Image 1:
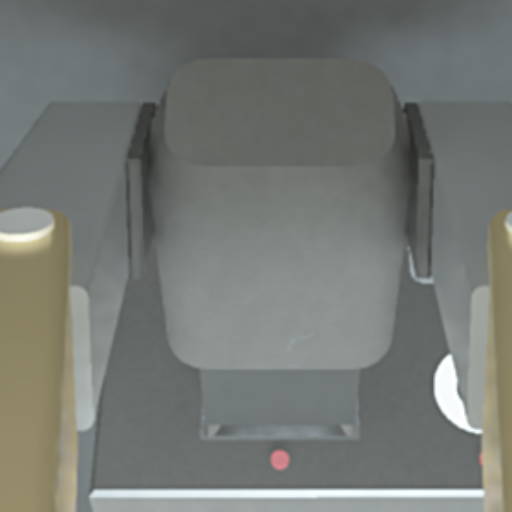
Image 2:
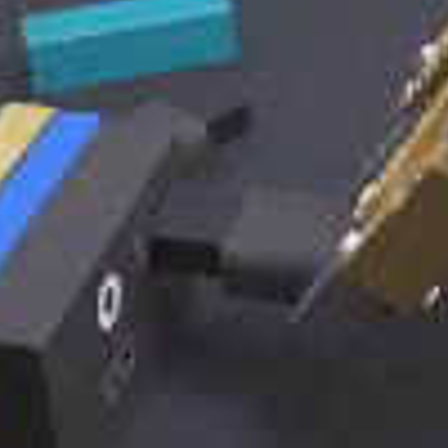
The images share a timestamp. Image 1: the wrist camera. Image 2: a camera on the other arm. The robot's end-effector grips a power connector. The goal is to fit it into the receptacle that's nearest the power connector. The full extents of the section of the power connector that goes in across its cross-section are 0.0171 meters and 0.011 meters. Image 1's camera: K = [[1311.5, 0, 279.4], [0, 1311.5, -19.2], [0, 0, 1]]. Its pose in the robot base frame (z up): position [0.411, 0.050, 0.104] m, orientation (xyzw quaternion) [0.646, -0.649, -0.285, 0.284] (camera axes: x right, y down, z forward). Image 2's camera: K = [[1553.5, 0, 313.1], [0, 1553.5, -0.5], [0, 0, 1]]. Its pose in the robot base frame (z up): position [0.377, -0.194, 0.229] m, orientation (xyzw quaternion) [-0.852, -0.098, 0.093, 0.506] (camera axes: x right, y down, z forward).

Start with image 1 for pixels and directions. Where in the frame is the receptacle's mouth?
[279, 389]

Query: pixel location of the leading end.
[279, 381]

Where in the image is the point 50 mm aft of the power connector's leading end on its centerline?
[279, 128]

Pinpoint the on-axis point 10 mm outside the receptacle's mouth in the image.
[279, 349]

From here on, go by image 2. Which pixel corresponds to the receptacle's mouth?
[151, 230]

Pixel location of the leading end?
[161, 231]

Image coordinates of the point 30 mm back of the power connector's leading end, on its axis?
[298, 248]

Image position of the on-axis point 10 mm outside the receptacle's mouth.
[196, 235]

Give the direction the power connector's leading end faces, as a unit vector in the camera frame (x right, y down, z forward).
[-0.96, -0.08, 0.26]

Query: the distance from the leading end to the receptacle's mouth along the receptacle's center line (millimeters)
2.3 mm

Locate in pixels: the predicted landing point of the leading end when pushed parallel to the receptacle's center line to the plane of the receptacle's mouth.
[151, 230]

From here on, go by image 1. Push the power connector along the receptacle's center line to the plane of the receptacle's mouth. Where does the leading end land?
[279, 389]

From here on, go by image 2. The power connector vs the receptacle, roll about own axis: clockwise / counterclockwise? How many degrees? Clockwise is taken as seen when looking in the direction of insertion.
0°

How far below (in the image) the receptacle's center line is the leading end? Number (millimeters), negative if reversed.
-0.1
